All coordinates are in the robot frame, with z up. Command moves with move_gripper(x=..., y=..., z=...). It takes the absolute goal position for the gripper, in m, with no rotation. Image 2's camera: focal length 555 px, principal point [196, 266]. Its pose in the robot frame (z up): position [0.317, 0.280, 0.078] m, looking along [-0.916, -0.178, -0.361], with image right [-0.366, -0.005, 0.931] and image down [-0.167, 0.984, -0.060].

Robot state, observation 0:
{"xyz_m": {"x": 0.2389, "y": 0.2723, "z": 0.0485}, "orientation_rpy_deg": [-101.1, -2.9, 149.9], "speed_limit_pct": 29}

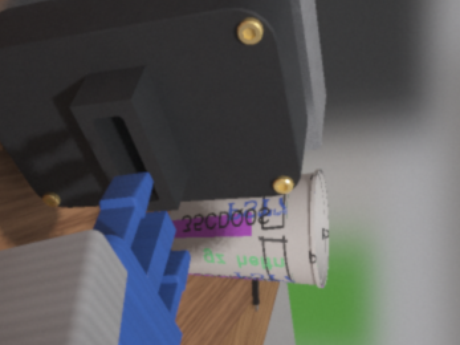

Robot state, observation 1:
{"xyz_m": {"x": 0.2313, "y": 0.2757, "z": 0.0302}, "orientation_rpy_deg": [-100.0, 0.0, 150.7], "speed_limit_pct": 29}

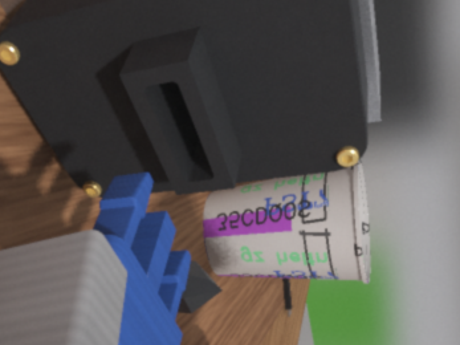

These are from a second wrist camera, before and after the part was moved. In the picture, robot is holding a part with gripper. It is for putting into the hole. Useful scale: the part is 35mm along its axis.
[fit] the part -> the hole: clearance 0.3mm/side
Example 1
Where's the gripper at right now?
{"x": 0.2313, "y": 0.2757, "z": 0.0302}
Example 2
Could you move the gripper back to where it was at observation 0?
move_gripper(x=0.2389, y=0.2723, z=0.0485)
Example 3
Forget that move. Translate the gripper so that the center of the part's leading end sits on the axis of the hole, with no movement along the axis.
move_gripper(x=0.2312, y=0.2757, z=0.0302)
